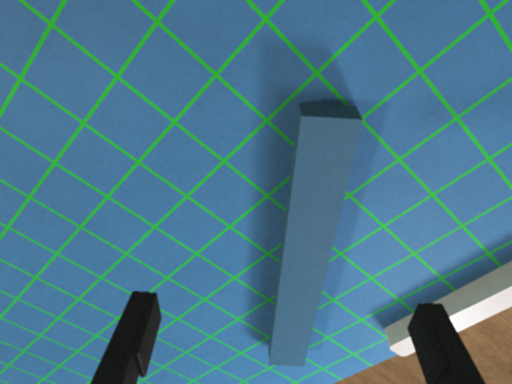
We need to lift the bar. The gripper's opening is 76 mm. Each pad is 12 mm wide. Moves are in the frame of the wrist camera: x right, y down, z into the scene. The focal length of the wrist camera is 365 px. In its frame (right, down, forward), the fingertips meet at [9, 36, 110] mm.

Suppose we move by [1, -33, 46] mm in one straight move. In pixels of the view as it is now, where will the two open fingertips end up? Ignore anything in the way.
[191, 194] and [369, 201]

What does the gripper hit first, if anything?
Nothing

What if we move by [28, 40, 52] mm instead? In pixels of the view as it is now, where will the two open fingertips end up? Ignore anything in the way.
[253, 358] and [424, 366]

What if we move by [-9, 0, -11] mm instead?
[116, 318] and [398, 329]
